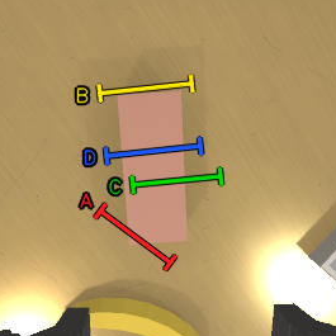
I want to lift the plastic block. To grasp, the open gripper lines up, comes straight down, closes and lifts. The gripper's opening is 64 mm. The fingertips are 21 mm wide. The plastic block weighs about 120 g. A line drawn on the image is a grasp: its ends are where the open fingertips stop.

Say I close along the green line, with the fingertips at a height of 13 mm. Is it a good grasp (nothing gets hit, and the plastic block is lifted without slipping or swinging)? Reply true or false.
false
